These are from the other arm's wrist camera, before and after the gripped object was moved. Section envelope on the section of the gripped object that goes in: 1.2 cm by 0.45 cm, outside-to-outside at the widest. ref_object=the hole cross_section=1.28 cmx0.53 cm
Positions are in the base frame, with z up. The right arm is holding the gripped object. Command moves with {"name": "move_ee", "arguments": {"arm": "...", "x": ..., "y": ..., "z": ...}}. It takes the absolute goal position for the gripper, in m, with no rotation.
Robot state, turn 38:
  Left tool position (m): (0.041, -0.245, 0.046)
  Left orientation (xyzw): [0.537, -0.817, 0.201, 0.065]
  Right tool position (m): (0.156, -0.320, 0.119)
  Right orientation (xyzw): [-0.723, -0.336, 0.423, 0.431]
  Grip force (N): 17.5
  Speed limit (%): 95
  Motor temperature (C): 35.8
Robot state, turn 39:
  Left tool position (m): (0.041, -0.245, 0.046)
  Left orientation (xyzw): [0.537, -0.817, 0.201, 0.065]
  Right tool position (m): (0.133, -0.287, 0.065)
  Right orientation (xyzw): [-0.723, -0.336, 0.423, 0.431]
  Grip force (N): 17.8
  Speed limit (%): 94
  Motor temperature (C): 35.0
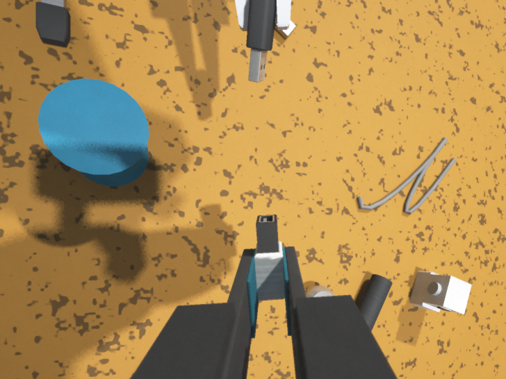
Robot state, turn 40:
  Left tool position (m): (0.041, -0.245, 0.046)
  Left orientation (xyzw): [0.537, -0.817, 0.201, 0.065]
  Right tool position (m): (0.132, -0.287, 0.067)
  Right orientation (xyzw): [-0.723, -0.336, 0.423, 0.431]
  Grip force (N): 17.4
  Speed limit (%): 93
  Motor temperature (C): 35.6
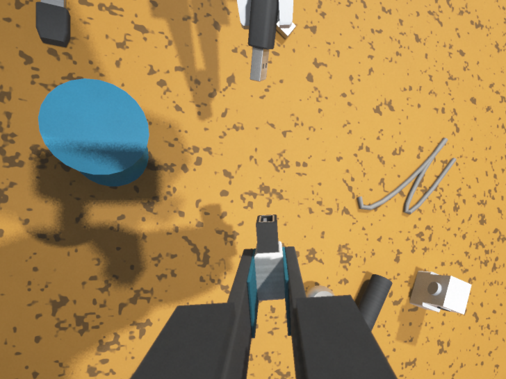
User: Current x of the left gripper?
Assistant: 0.041
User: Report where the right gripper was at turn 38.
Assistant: (0.156, -0.320, 0.119)
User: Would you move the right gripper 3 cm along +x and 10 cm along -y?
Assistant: {"name": "move_ee", "arguments": {"arm": "right", "x": 0.162, "y": -0.387, "z": 0.067}}
